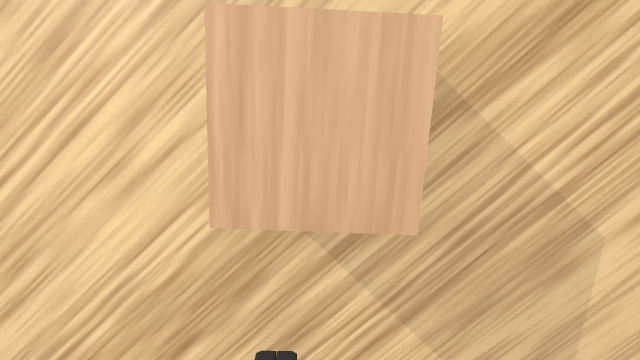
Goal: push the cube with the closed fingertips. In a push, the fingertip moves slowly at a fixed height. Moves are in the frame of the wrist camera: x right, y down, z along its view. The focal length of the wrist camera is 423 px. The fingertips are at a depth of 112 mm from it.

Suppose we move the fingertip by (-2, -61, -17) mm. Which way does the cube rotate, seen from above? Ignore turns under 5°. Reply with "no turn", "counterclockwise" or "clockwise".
clockwise
